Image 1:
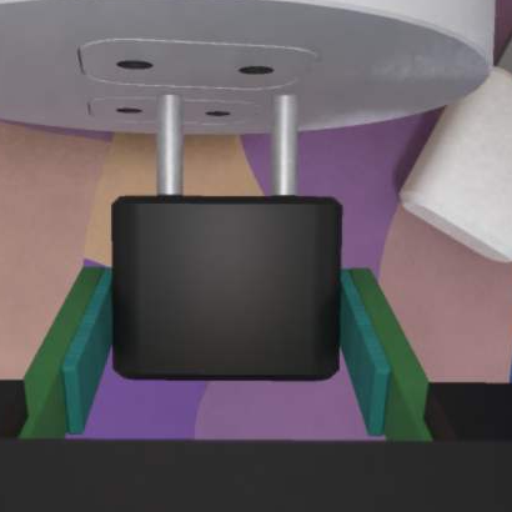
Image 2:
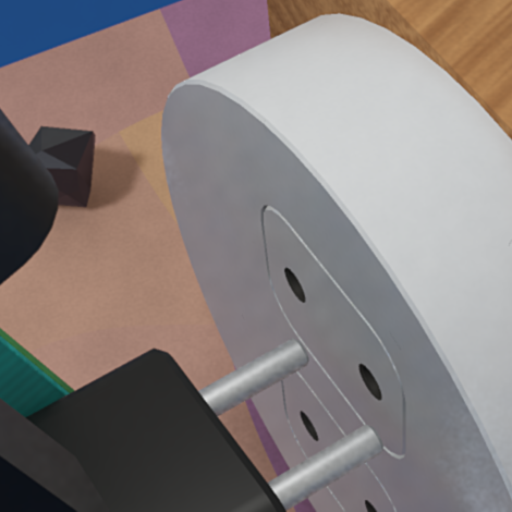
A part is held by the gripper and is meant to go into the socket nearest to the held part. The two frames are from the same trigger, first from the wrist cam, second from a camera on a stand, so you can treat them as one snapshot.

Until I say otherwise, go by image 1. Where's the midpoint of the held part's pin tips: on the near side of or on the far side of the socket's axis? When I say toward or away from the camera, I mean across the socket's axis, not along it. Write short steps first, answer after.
Image 1: leading end at [227, 94], socket at [196, 67]
Image 2: leading end at [338, 392], socket at [331, 332]
Let g be the gap along the axis, d the offset away from image 1's camera, and s the offset to the right in image 1
s ≈ 5.0 mm
In image 1 it looks 4.1 mm out along the axis: 0.97 g + 0.23 d - 0.01 s = 4.1
In image 2 it looks 7.6 mm across the axis (down is positive): 0.61 d + 0.79 s = 7.6
Solving: g = 2.9 mm, d = 6.0 mm
Answer: far side
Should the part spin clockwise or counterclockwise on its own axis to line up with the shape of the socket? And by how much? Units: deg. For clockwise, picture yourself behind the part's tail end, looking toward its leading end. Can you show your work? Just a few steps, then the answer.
Across its leading end, its midline runs from [157, 94] to [297, 95]
Matched to the socket, that would run from [156, 91] to [295, 97]
So it's rolled about 9° counterclockwise
Answer: clockwise, 9 degrees
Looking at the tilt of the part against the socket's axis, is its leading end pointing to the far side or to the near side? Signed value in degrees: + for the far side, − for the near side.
0
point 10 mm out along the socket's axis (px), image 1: [196, 133]
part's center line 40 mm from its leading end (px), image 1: [226, 335]
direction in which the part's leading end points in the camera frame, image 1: [0.01, -1.00, -0.09]
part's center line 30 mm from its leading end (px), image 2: [144, 505]
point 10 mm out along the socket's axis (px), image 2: [269, 367]
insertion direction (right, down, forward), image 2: [0.83, -0.44, 0.33]
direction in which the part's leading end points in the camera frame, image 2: [0.83, -0.44, 0.33]
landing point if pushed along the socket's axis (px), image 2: [355, 382]
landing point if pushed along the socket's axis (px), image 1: [227, 76]
